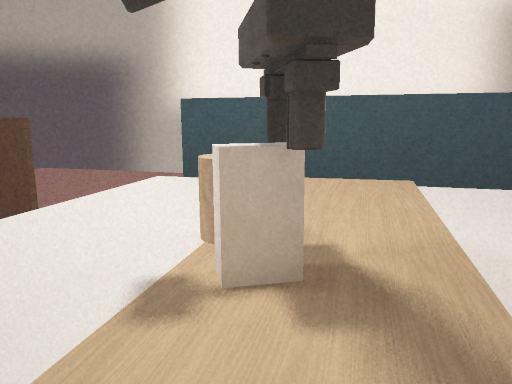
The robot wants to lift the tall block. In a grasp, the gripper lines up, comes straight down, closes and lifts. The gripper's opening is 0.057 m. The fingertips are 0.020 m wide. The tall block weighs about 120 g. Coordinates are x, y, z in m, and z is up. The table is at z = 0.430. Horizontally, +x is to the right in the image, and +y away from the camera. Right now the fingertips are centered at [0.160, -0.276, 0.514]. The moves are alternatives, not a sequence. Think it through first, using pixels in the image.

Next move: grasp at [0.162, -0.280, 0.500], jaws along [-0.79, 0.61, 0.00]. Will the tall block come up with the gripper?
Open fingertips: [259, 164] and [336, 171]
Their height above the table: 0.070 m
Way in: a finger hits the tall block at [248, 144].
Answer: No

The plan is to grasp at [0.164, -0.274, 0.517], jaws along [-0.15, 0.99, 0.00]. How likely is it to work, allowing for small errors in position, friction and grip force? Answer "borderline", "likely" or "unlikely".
Open fingertips: [287, 137] and [309, 143]
Their height above the table: 0.087 m
Way in: clear.
Between the pads: nothing. They close 0.002 m short of it.
Answer: unlikely
